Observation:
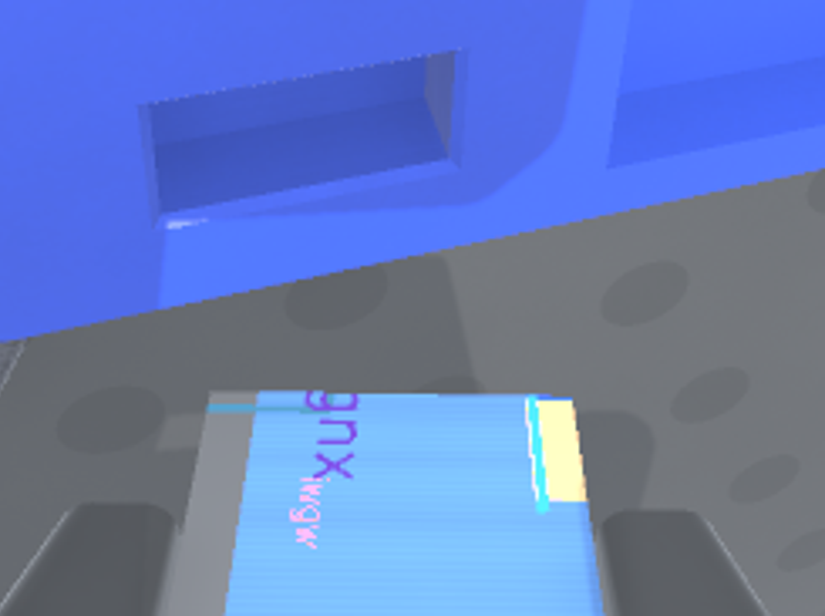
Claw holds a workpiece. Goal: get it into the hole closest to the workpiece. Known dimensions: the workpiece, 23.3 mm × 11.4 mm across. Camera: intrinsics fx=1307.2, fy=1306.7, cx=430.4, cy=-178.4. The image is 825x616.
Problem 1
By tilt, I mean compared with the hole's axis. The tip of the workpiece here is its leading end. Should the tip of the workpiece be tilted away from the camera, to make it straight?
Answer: No
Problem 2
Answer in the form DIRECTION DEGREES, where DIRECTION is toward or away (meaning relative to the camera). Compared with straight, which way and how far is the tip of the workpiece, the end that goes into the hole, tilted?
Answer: away 16
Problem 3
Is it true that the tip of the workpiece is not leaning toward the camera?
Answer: Yes
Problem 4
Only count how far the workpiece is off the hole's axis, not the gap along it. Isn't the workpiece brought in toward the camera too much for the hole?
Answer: No
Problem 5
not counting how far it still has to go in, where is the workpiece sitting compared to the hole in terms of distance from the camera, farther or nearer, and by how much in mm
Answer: farther, 4.9 mm
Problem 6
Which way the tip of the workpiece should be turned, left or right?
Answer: It should be turned to the left.
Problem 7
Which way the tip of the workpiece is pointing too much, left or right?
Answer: It points too much to the right.
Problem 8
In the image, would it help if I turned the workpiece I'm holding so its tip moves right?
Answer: No
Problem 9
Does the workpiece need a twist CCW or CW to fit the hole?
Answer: It needs a 2° twist CCW.
